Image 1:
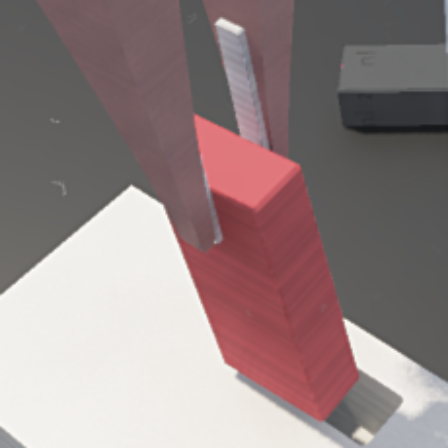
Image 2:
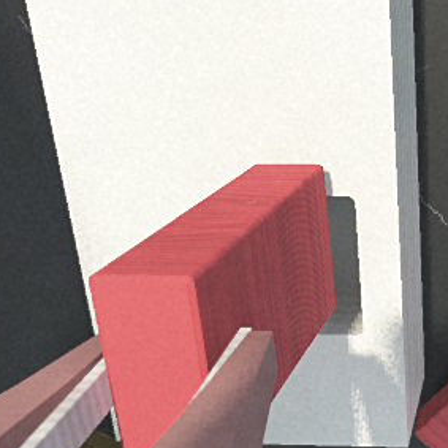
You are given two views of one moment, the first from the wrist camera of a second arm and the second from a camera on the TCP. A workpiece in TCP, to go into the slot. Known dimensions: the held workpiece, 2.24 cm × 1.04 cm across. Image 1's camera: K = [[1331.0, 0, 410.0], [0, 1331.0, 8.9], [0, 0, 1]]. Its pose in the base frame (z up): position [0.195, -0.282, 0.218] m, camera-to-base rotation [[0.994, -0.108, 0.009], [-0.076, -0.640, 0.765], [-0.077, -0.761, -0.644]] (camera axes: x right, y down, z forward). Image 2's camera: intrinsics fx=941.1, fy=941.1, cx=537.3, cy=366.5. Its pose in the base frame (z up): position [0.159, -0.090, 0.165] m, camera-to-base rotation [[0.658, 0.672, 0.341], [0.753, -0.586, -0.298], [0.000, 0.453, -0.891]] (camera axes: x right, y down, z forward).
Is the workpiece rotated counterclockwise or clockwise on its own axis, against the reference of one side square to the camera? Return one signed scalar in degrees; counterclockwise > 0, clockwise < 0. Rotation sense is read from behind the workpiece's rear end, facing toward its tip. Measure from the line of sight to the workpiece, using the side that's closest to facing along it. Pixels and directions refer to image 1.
34
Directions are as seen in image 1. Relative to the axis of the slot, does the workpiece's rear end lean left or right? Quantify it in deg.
left, 4°
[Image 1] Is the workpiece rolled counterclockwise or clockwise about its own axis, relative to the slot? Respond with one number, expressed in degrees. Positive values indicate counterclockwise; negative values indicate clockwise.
2
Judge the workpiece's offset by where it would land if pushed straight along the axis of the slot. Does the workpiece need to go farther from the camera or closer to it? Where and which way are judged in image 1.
Closer to the camera, by 3 mm.
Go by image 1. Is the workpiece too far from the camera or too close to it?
Too far from the camera, by 3 mm.
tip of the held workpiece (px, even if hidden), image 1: (291, 370)
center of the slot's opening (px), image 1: (332, 387)
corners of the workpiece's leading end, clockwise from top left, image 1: (263, 324), (357, 379), (322, 420), (227, 362)
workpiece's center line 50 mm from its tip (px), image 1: (223, 168)
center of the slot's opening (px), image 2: (323, 267)
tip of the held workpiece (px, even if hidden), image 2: (296, 237)
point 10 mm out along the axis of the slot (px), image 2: (310, 291)
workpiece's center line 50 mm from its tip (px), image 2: (164, 375)
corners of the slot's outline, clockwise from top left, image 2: (280, 194), (355, 196), (363, 335), (294, 333)
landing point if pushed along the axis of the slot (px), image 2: (301, 230)
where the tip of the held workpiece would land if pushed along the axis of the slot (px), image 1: (294, 382)
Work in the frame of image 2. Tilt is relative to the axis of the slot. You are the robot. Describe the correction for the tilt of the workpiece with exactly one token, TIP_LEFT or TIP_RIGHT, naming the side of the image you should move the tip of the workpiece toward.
TIP_LEFT
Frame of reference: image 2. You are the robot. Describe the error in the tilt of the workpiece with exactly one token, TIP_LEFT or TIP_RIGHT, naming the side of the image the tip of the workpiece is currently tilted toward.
TIP_RIGHT
